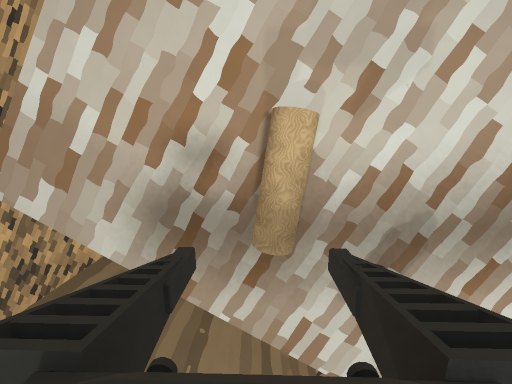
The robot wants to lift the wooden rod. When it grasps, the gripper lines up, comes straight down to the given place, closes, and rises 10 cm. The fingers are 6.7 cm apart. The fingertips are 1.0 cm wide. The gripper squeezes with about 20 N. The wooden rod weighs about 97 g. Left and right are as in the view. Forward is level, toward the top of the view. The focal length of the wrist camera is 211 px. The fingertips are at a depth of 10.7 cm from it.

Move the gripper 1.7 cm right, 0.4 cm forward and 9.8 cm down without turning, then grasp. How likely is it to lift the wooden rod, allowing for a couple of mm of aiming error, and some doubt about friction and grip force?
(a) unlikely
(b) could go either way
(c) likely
c
